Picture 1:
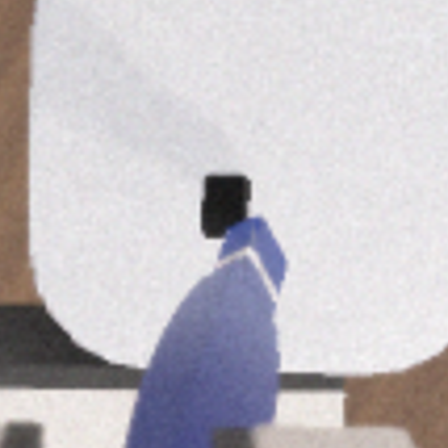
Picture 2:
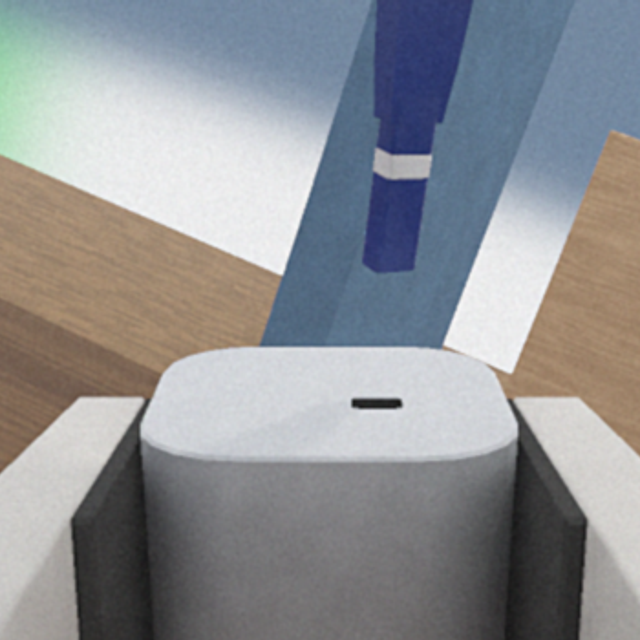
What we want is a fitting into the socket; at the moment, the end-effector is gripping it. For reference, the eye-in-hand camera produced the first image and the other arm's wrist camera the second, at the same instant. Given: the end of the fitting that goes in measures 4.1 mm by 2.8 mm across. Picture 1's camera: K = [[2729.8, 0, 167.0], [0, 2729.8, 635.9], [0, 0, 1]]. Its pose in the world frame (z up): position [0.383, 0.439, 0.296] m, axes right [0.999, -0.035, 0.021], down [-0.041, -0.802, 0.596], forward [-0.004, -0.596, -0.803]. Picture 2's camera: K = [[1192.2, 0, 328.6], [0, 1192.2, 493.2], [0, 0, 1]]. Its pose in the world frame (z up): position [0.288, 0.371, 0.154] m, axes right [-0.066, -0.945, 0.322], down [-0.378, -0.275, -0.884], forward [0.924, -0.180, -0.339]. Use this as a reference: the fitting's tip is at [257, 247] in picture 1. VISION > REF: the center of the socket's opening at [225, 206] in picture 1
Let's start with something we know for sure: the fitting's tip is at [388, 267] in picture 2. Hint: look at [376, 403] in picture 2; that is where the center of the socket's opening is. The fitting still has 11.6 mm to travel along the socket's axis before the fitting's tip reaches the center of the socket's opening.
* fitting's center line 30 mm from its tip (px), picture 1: [212, 396]
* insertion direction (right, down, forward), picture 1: [-0.01, -0.31, 0.95]
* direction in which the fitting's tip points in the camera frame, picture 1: [0.11, -0.40, 0.91]
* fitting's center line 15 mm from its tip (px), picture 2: [413, 85]
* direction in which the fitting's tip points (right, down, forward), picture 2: [-0.11, 0.87, 0.48]
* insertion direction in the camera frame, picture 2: [0.00, 0.93, 0.38]
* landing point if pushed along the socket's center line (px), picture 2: [385, 397]
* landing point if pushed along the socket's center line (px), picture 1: [250, 219]

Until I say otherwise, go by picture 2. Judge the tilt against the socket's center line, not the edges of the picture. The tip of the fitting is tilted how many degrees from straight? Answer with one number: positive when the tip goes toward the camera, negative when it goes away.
-7°

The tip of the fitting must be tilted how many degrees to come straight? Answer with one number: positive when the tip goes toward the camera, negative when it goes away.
+7°

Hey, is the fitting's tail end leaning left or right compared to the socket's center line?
right

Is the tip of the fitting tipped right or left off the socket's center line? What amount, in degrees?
left, 7°

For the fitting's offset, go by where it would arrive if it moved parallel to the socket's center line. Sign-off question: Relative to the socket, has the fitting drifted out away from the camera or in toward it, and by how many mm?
Out away from the camera, 2 mm

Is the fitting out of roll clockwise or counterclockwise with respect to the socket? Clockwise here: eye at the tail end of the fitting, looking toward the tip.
counterclockwise

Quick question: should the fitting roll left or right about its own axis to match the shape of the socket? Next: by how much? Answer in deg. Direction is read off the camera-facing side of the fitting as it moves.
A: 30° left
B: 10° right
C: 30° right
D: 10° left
A
